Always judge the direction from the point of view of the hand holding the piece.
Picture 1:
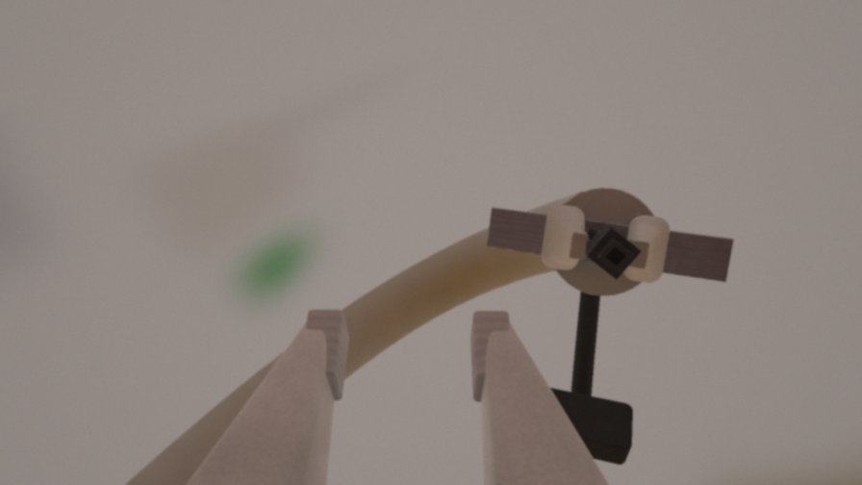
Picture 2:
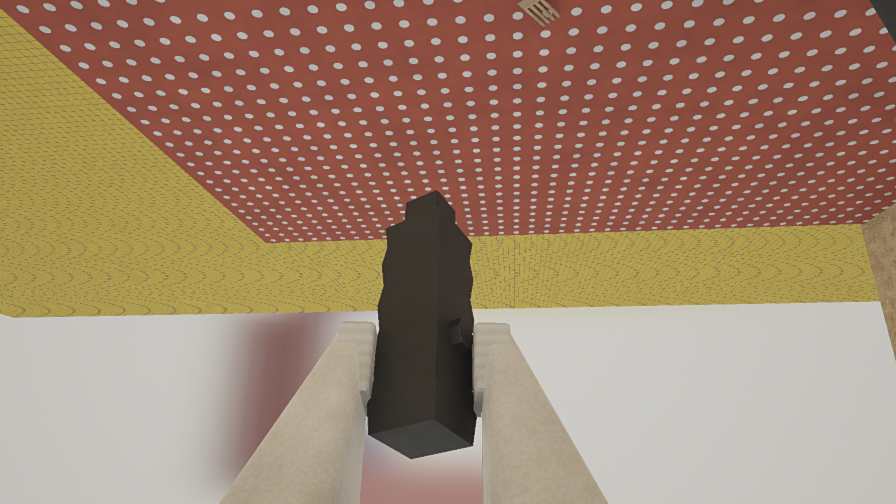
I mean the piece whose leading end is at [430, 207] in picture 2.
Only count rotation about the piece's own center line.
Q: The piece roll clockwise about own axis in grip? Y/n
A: no
